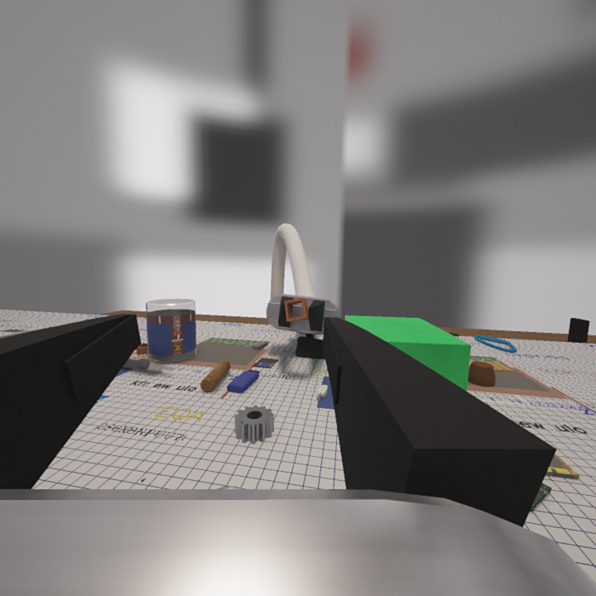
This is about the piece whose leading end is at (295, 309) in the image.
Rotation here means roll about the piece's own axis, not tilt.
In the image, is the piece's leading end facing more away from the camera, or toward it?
Toward

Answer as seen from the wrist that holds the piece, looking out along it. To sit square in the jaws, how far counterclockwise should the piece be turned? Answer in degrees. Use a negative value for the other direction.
15
